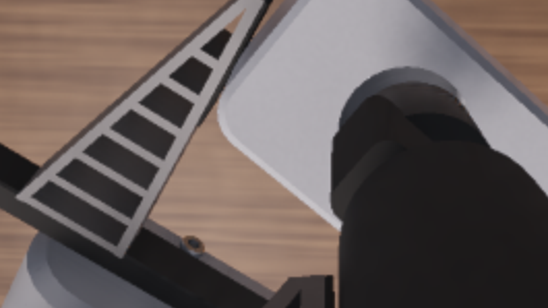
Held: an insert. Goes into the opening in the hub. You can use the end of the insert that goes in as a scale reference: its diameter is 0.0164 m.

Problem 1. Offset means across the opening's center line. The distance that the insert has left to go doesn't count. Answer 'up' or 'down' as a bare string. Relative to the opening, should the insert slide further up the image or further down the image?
down
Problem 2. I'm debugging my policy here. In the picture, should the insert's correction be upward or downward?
Downward
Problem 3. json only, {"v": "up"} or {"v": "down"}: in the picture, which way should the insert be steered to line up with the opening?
{"v": "down"}
